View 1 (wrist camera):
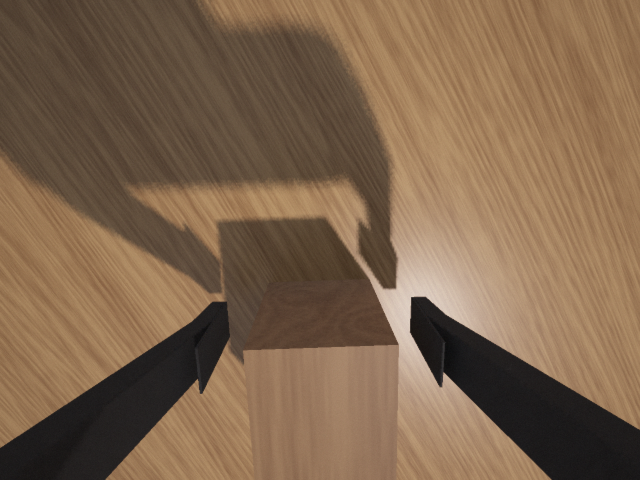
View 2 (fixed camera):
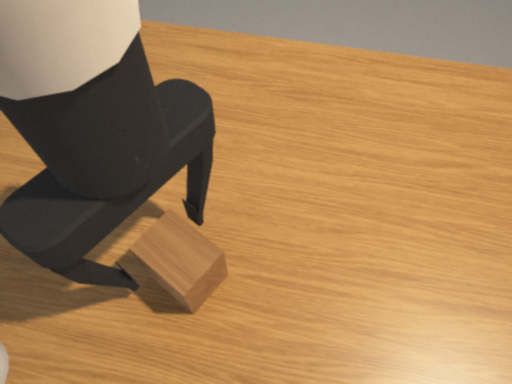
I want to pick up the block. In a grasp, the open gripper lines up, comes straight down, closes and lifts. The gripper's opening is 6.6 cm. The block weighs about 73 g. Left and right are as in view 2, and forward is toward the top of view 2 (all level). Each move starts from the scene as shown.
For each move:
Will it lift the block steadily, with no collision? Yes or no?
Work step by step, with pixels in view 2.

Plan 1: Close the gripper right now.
Open fingertips: (133, 280) and (193, 222)
Their height above the table: 2.0 cm
Way in: clear.
The fingers overlap it by 3.4 cm from their tips.
Width at the pads: 4.1 cm
Once gripped, the pads press on it head-on.
Weight: about 73 g
Center of mass: (182, 262), 2.3 cm horizontally from the middle of where it's gripped
The pads can hold that.
Answer: Yes

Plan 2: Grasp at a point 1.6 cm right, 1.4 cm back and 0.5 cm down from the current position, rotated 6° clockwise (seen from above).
Open fingertips: (150, 297) and (214, 242)
Their height above the table: 1.5 cm
Way in: clear.
The fingers overlap it by 3.8 cm from their tips.
Width at the pads: 4.2 cm
Once gripped, the pads press on it about 5° from head-on.
Weight: about 73 g
Center of mass: (182, 262), 0.1 cm horizontally from the middle of where it's gripped
The pads can hold that.
Answer: Yes

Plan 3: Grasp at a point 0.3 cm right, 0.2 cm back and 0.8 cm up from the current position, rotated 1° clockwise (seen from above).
Open fingertips: (134, 280) and (195, 220)
Their height above the table: 2.8 cm
Way in: clear.
The fingers overlap it by 2.5 cm from their tips.
Width at the pads: 4.1 cm
Once gripped, the pads press on it head-on.
Weight: about 73 g
Center of mass: (182, 262), 1.7 cm horizontally from the middle of where it's gripped
The pads can hold that.
Answer: Yes

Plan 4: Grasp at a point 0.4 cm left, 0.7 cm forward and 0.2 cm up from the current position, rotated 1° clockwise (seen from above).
Open fingertips: (129, 271) and (189, 214)
Their height above the table: 2.1 cm
Way in: clear.
The fingers overlap it by 3.2 cm from their tips.
Width at the pads: 4.1 cm
Once gripped, the pads press on it head-on.
Weight: about 73 g
Center of mass: (182, 262), 2.6 cm horizontally from the middle of where it's gripped
The pads can hold that.
Answer: Yes

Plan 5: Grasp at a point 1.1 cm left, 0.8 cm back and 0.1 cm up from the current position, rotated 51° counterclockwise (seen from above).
Open fingertips: (147, 222) and (152, 299)
Their height above the table: 2.0 cm
Way in: clear.
The fingers overlap it by 3.3 cm from their tips.
They meet a corner or a slope.
That's too steep for friction to hold.
Answer: No

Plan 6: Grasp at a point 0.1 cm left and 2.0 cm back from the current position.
Open fingertips: (128, 306) and (190, 243)
Their height above the table: 2.0 cm
Way in: a finger hits the block at (178, 220).
Answer: No

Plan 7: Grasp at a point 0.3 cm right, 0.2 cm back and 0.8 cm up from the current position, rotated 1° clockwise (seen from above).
Open fingertips: (134, 280) and (196, 220)
Their height above the table: 2.8 cm
Way in: clear.
The fingers overlap it by 2.6 cm from their tips.
Width at the pads: 4.1 cm
Once gripped, the pads press on it head-on.
Weight: about 73 g
Center of mass: (182, 262), 1.7 cm horizontally from the middle of where it's gripped
The pads can hold that.
Answer: Yes

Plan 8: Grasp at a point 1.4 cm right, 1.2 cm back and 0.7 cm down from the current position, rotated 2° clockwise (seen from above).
Open fingertips: (150, 297) and (211, 239)
Their height above the table: 1.3 cm
Way in: clear.
The fingers overlap it by 4.0 cm from their tips.
Width at the pads: 4.1 cm
Once gripped, the pads press on it head-on.
Weight: about 73 g
Center of mass: (182, 262), 0.3 cm horizontally from the middle of where it's gripped
The pads can hold that.
Answer: Yes
